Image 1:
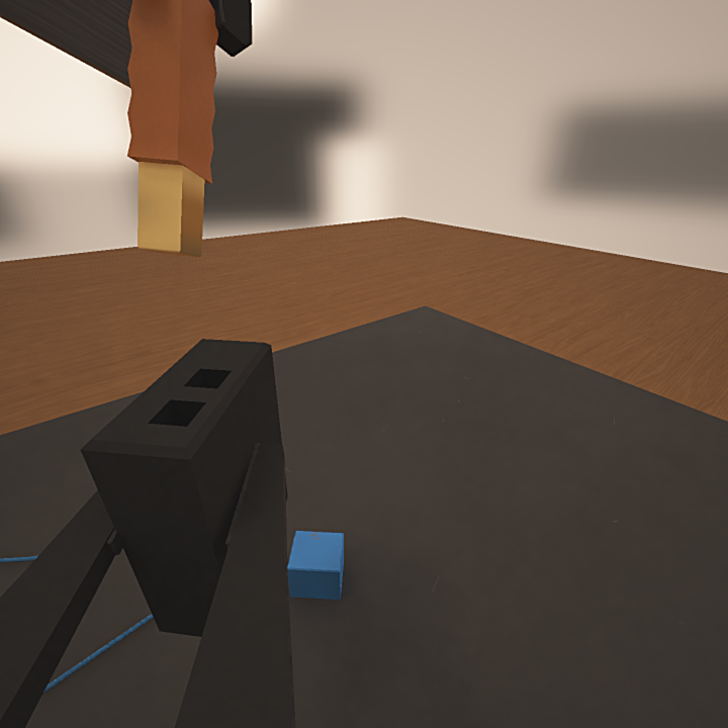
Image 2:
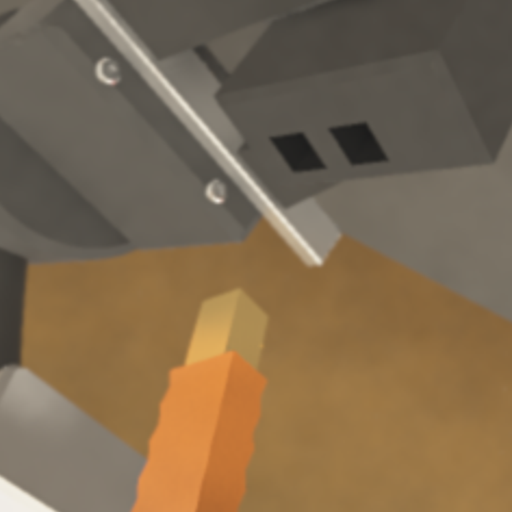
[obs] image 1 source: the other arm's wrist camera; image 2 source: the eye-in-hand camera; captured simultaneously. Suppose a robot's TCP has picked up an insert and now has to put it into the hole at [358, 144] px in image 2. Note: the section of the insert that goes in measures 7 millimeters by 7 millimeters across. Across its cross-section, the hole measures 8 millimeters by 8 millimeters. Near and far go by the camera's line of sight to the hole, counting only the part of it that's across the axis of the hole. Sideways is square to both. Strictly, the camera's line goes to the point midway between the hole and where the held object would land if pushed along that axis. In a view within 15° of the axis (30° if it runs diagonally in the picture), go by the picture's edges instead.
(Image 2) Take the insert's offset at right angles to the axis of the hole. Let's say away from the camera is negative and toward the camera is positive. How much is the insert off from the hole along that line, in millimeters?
-11.1 mm

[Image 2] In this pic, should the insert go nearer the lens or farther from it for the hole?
Nearer

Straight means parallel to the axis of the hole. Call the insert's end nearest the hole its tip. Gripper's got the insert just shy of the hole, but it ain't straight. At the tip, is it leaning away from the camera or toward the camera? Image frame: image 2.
Away

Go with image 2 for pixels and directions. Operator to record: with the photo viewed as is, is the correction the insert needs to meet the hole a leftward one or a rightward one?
Rightward

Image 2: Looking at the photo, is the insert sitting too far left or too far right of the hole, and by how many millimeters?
Too far left, 2.7 mm

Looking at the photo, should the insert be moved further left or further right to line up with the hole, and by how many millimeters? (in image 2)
Further right, 2.7 mm

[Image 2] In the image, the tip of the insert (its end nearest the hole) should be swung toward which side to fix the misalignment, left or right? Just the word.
right
